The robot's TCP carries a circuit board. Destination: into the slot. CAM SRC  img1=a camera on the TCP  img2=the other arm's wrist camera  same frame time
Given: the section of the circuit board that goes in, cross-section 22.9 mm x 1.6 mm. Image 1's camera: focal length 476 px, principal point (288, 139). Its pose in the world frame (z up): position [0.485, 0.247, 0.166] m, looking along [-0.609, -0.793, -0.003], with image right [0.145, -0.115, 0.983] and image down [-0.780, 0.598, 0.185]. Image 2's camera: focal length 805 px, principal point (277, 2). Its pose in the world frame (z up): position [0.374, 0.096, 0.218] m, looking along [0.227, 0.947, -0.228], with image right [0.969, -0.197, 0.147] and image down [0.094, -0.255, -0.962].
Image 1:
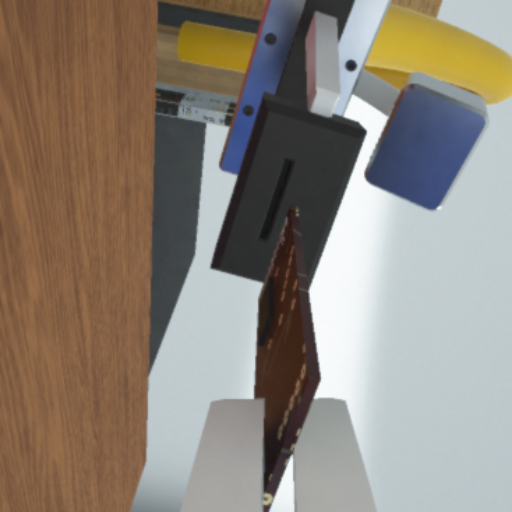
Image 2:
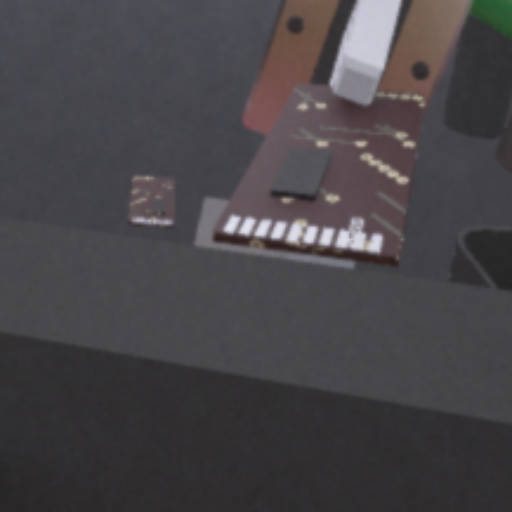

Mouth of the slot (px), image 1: (275, 201)
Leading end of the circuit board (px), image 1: (277, 253)
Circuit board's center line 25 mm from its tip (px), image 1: (279, 323)
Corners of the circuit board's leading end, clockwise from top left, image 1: (290, 205), (297, 207), (265, 299), (258, 297)
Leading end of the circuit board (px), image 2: (302, 249)
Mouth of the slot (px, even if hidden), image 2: (276, 410)
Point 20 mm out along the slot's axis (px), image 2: (318, 281)
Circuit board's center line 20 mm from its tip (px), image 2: (331, 172)
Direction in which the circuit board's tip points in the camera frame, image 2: [-0.23, 0.27, -0.93]
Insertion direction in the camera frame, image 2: [-0.24, 0.27, -0.93]
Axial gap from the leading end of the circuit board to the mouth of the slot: 24.3 mm
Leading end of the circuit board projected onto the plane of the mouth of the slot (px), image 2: (246, 395)
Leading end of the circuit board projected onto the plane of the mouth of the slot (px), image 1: (276, 211)
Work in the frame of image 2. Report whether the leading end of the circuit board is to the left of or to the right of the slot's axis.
Left
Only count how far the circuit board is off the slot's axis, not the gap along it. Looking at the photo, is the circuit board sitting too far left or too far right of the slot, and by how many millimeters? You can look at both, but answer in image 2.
Too far left, 3.0 mm
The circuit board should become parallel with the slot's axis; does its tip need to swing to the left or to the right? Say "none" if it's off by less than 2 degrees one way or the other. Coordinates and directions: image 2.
none
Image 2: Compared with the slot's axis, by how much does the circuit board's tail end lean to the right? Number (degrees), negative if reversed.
-0.4
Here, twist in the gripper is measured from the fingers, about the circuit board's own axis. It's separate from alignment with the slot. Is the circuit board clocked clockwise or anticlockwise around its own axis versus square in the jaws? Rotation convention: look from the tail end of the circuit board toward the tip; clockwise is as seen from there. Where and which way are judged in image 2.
Clockwise
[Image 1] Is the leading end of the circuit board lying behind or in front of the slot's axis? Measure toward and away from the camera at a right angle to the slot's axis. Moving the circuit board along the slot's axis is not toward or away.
Behind
